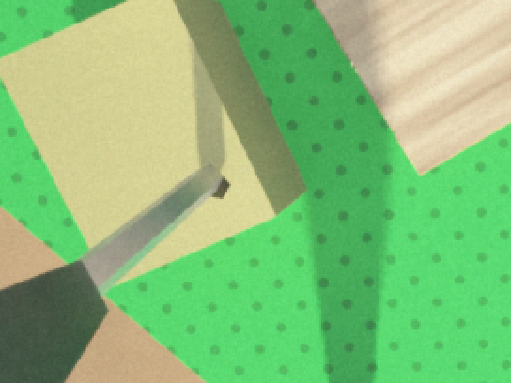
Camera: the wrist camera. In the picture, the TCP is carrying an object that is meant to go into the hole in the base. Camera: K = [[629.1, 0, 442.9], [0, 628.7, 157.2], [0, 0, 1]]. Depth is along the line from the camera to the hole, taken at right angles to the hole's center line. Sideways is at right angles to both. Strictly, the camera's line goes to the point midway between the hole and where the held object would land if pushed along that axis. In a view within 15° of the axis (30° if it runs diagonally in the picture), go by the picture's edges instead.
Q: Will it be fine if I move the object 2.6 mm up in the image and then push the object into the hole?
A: No. That move goes the wrong way. Tilt the object's tail end 6° up in the image, pivoting on its tip. Shift the object 2.6 mm down in the image. Then push it straight in.
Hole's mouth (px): (215, 185)
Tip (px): (209, 177)
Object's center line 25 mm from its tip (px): (174, 207)
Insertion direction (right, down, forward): [0.00, -0.13, 0.99]
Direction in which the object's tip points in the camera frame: [-0.04, -0.23, 0.97]
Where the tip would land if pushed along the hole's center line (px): (212, 176)
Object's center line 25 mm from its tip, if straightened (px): (168, 195)
